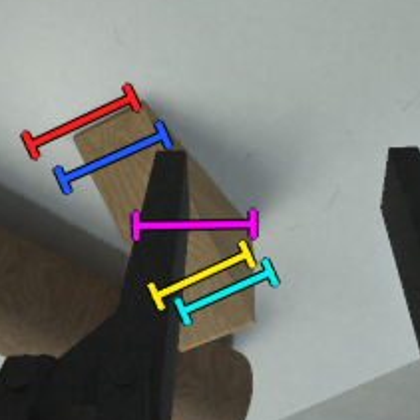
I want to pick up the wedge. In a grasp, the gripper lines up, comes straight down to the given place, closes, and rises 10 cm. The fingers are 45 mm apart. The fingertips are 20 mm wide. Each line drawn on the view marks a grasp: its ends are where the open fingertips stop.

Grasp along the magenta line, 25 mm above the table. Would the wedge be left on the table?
Yes.
